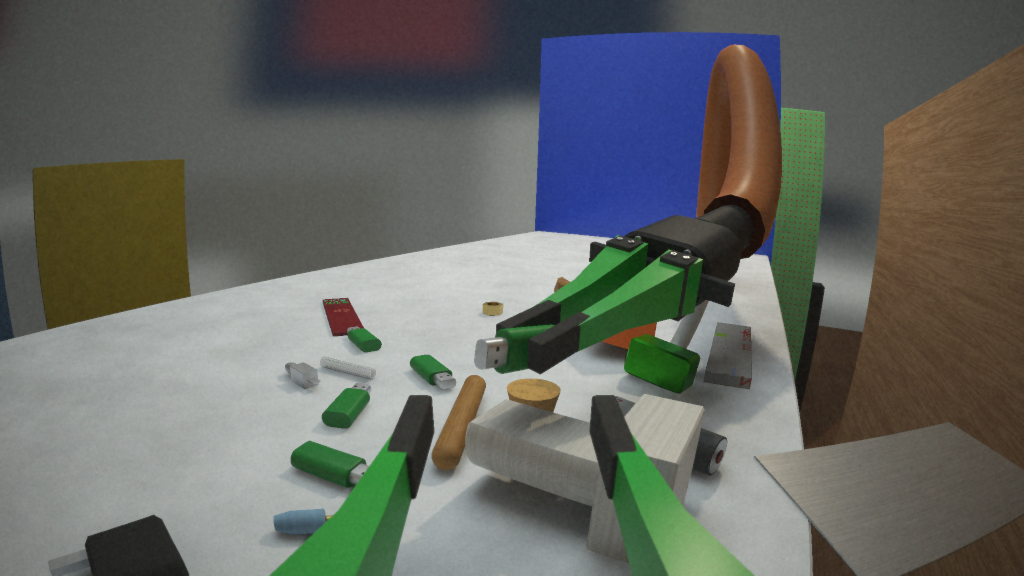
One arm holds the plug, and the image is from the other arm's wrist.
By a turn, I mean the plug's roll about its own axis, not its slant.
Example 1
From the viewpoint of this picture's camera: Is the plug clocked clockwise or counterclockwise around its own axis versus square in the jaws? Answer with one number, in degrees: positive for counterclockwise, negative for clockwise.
7
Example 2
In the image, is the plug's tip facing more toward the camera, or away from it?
toward
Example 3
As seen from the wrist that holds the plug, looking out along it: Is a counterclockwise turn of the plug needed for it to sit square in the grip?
yes
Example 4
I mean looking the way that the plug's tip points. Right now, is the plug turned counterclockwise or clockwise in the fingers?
clockwise
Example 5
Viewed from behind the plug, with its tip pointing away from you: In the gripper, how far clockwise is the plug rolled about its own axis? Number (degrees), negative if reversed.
7
